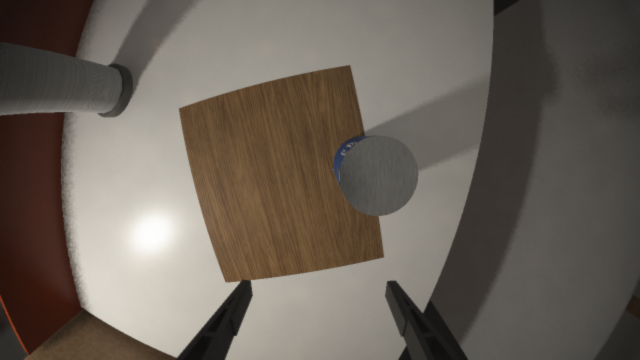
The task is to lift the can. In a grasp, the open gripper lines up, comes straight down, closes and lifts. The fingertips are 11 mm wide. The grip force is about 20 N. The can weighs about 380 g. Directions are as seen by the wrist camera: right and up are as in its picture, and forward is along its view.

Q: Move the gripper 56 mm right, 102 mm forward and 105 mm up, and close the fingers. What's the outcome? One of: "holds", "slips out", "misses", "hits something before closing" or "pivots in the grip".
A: slips out
